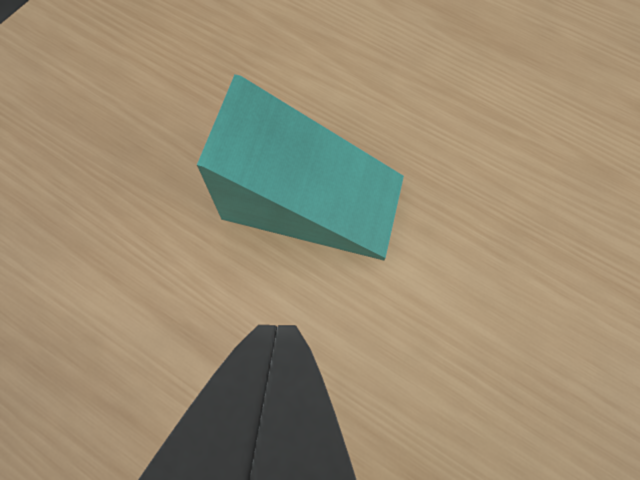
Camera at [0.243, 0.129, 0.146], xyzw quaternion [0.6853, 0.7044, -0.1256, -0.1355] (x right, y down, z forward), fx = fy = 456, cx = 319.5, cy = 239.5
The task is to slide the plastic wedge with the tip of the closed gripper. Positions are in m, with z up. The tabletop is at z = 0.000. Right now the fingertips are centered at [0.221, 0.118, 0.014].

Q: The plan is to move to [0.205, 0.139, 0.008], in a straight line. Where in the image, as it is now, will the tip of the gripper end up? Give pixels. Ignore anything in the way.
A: [347, 289]

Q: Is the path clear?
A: Yes
